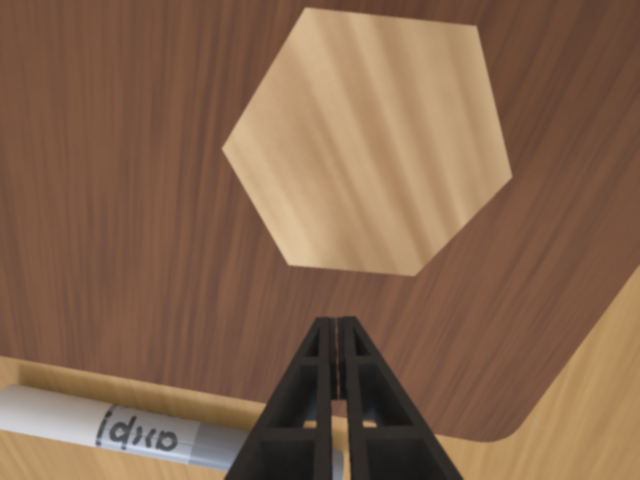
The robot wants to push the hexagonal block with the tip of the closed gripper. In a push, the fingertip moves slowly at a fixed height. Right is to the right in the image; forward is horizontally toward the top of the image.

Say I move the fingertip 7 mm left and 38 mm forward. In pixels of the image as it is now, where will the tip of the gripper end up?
(312, 211)

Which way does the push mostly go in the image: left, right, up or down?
up

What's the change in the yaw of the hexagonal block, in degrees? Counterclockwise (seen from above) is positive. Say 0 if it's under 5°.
-9

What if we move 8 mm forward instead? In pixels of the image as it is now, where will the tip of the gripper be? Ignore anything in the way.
(337, 312)
